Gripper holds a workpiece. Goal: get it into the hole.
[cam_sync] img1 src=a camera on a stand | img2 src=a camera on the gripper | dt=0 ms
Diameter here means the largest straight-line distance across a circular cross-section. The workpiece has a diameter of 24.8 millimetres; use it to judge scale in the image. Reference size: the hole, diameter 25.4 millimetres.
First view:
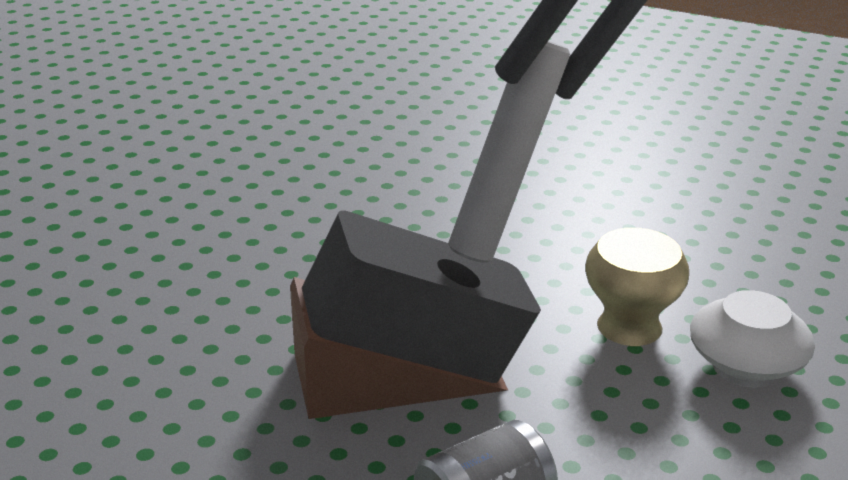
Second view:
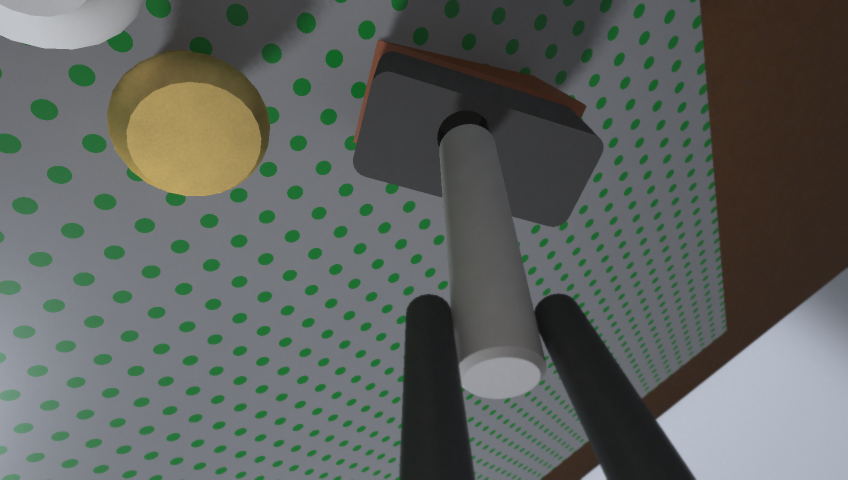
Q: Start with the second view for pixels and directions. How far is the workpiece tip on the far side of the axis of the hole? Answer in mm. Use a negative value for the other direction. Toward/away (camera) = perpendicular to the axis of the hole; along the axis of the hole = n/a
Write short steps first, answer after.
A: The second view: leading end at (466, 146), hole at (464, 137)
The first view: leading end at (469, 254), hole at (458, 273)
Let g be the gap along the axis, d the offset away from the second view's camera, and s the offset to the right in the second view
s ≈ 0.0 mm
In the second view it looks 4.2 mm out along the axis: 0.34 g + 0.94 d = 4.2
In the first view it looks 11.2 mm out along the axis: 0.92 g + 0.18 d - 0.35 s = 11.2
Solving: g = 12.2 mm, d = 0.1 mm
Answer: +0.1
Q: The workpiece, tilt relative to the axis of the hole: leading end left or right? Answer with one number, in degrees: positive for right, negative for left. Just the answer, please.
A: +3
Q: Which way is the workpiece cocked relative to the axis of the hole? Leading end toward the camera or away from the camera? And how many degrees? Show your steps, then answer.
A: If it were straight, the workpiece would be seen about 21° from end-on
It's seen about 33° from end-on
Its tail end leans 33 - 21 = 12° away from the camera, so its leading end points toward the camera
Answer: toward, 12°
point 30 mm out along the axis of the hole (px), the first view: (484, 226)
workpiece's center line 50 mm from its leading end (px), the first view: (502, 164)
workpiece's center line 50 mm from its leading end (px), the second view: (477, 220)
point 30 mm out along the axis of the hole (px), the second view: (470, 161)
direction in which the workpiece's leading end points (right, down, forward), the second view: [-0.02, -0.68, 0.73]
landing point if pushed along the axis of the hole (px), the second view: (464, 137)
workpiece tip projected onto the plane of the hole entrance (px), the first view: (458, 273)
